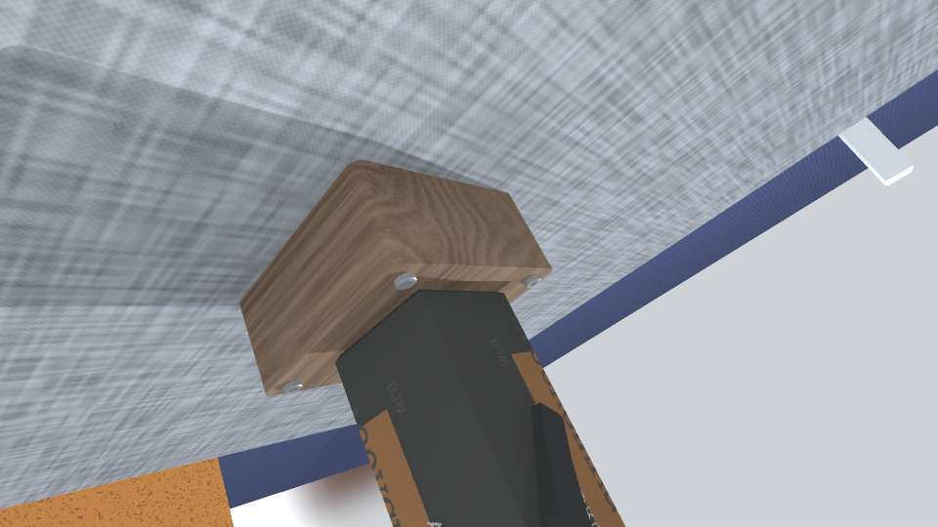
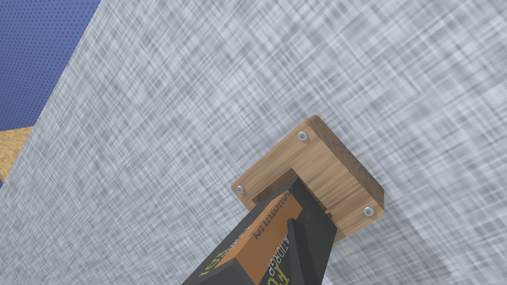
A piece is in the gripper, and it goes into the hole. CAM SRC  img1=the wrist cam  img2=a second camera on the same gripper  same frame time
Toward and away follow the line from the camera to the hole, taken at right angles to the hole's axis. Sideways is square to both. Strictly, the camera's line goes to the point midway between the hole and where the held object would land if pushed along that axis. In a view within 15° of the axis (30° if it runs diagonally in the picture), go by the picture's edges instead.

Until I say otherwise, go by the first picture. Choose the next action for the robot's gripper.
Twist the piece 3.5 deg counterclockwise, as seen from its tail end. Move the piece 2.9 mm right and 3.3 mm away from the camera. Then push it straight in.
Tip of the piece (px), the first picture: [421, 322]
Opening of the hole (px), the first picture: [430, 315]
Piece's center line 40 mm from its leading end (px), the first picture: [491, 482]
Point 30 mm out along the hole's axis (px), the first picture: [481, 427]
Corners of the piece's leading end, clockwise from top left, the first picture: [340, 354], [418, 289], [496, 291], [423, 346]
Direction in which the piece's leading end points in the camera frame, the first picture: [-0.42, -0.83, 0.38]
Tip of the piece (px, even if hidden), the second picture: [294, 215]
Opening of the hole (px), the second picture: [290, 207]
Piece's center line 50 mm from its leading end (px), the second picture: [256, 277]
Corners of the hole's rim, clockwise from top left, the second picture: [251, 199], [291, 167], [333, 216], [288, 244]
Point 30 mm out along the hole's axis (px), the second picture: [269, 237]
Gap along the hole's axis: 1.6 mm
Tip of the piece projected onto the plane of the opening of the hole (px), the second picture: [295, 214]
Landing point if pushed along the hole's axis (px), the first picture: [418, 316]
